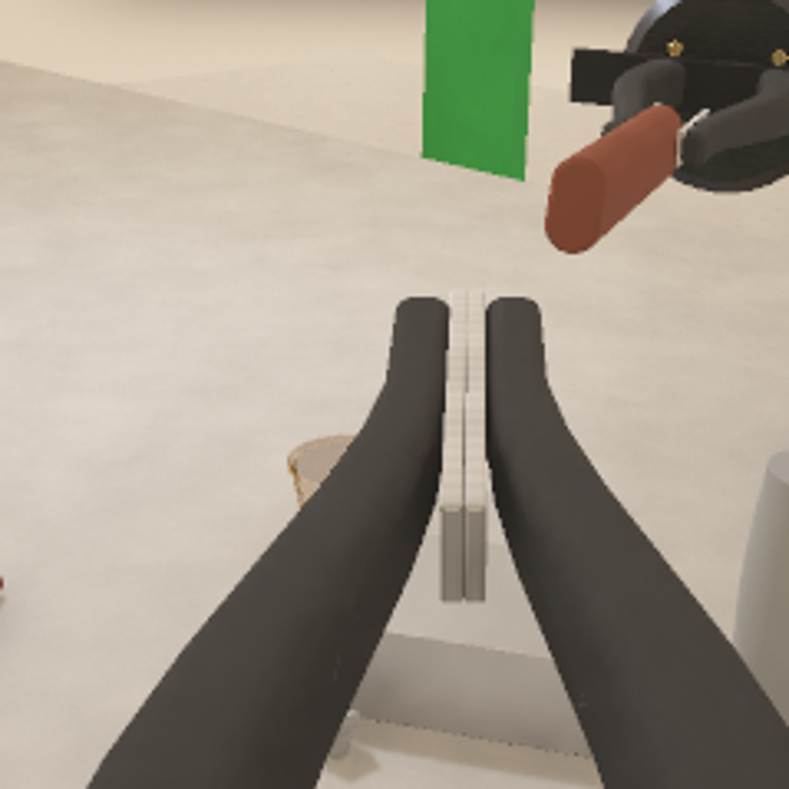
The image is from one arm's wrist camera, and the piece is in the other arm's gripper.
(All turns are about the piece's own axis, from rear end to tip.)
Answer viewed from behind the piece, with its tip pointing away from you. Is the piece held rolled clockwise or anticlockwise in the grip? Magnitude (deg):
5° anticlockwise
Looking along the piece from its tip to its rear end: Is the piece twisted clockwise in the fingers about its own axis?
yes
